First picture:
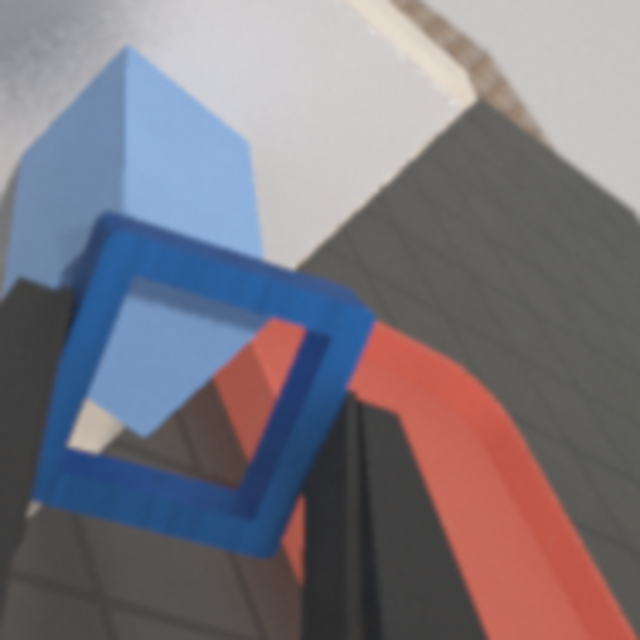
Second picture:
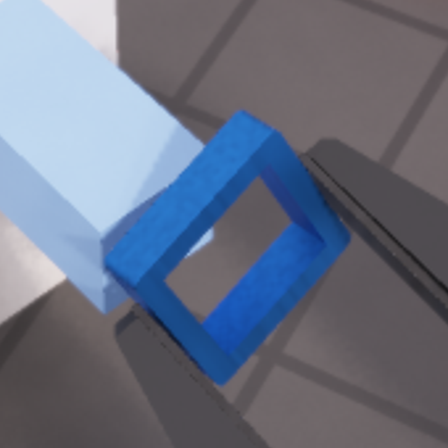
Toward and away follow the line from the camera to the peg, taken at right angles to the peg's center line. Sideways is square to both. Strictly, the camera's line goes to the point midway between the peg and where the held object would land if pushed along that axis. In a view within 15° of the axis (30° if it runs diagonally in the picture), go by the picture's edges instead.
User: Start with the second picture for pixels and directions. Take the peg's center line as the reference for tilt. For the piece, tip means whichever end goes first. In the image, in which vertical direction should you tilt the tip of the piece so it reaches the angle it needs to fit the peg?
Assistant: Up

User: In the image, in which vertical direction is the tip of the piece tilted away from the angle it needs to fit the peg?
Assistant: Down

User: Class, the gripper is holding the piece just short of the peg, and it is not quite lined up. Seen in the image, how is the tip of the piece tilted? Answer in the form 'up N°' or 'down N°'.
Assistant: down 6°

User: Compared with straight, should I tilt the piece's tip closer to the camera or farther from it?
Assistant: Closer to the camera.

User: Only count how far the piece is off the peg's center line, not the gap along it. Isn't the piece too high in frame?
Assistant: Yes

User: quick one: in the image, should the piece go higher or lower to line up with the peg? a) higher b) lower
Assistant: b

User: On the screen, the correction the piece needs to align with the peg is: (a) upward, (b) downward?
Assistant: (b) downward

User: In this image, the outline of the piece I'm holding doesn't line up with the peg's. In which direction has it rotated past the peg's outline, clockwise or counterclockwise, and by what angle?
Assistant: Counterclockwise, 19°.
